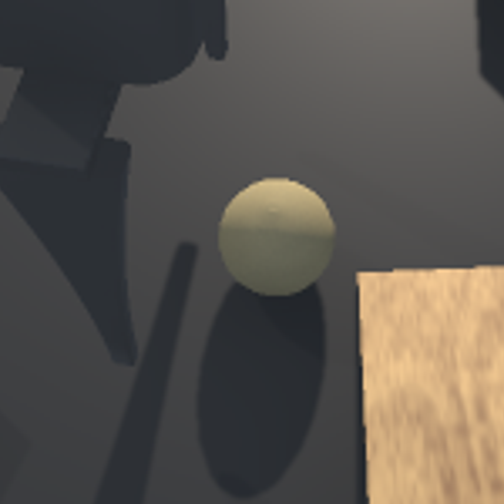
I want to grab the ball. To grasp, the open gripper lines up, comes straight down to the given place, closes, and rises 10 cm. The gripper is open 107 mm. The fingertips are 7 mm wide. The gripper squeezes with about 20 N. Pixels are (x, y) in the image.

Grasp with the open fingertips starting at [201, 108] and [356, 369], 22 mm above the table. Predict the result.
It's held firmly, and lifts cleanly.
